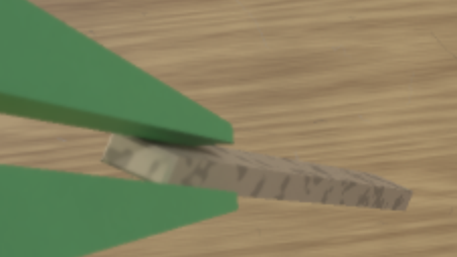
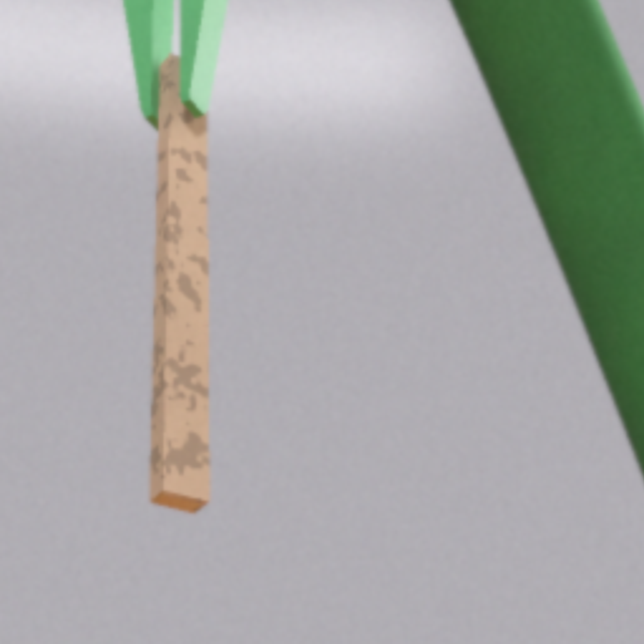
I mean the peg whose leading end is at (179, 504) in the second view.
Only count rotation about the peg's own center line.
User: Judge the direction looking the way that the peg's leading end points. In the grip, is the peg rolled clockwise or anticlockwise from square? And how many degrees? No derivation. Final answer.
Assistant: 27° clockwise
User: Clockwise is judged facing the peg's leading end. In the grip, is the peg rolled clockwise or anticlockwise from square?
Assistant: Anticlockwise
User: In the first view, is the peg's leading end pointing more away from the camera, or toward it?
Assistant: Away
